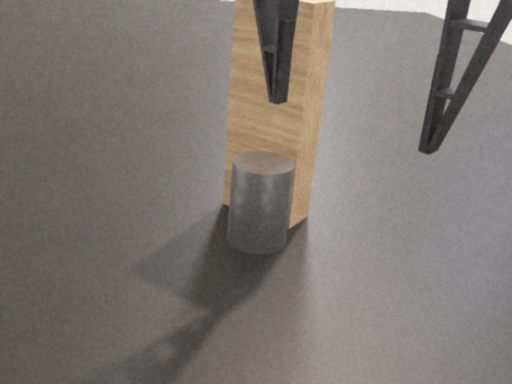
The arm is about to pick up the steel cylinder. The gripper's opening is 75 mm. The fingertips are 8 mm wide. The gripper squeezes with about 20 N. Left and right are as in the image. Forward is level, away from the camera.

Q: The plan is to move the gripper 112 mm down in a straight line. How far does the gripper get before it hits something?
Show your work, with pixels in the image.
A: Path of the gripper's tip: (346, 124) to (316, 327)
Height above the table: 85 mm to -27 mm
After 39 mm, a finger hits the steel cylinder at (278, 174).
Answer: About 39 mm
